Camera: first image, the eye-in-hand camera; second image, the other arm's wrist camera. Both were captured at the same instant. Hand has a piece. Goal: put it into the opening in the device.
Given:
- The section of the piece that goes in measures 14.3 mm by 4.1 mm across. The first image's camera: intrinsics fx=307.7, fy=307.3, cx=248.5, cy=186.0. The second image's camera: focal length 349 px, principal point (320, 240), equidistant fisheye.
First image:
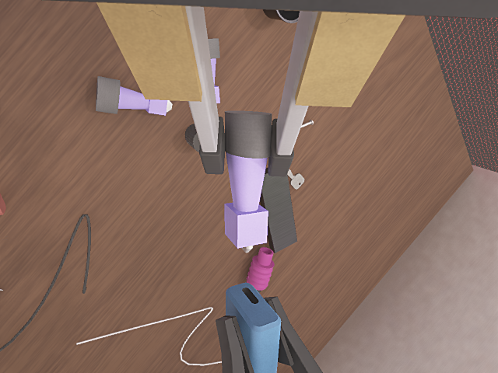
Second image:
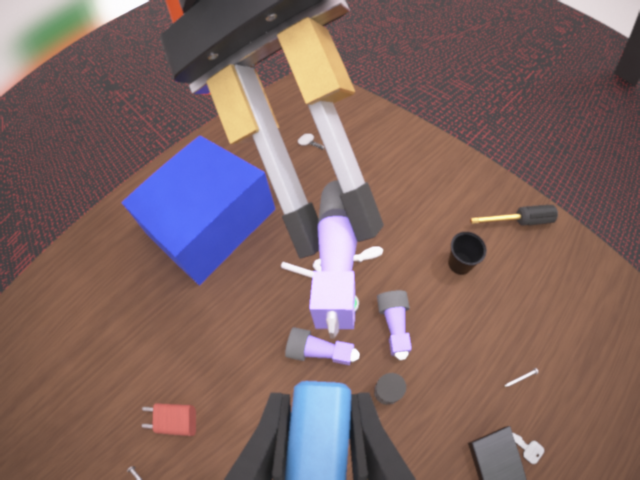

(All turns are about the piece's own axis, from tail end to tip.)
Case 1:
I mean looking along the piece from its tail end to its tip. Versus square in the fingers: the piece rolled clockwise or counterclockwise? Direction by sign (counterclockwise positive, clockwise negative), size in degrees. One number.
24.5

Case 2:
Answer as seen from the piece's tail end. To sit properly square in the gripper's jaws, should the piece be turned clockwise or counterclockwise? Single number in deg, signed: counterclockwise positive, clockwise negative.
-24.5

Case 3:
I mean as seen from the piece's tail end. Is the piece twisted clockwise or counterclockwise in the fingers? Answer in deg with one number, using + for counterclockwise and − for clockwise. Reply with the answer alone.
24.5
